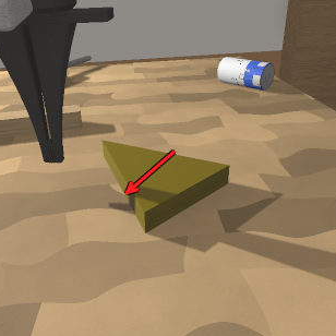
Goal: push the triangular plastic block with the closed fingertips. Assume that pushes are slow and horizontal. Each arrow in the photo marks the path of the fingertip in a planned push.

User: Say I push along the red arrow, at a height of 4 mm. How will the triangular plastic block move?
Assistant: It slides, and turns counterclockwise by about 45° (seen from above).
